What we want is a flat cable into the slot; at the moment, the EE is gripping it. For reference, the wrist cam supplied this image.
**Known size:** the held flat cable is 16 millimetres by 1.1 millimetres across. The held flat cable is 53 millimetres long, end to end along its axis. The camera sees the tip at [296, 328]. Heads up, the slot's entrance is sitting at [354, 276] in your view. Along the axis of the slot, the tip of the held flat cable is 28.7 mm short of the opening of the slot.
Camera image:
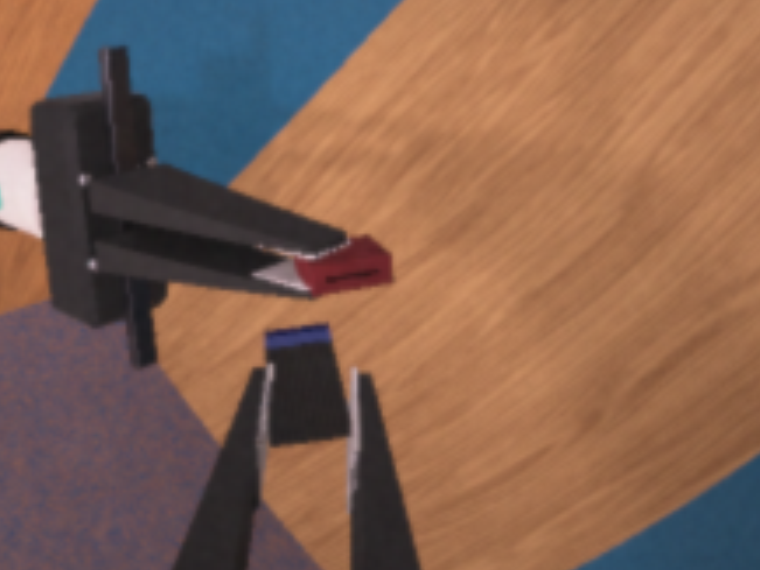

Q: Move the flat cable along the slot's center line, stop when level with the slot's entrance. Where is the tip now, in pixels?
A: [271, 290]
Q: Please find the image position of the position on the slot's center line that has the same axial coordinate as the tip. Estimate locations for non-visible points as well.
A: [389, 311]
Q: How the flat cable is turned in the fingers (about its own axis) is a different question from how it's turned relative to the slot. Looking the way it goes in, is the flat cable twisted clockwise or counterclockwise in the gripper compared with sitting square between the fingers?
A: It's twisted counterclockwise in the gripper.
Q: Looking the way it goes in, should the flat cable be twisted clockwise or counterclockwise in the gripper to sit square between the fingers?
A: It should be twisted clockwise in the gripper.
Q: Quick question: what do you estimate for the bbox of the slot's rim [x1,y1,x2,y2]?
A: [326, 269, 380, 282]
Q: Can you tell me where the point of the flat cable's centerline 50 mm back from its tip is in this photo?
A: [311, 434]
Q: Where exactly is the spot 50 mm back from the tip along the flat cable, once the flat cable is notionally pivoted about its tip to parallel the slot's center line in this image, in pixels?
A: [360, 425]
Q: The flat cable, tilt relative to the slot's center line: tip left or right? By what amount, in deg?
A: Right, 11 deg
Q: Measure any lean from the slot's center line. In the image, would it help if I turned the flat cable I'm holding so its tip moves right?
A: No
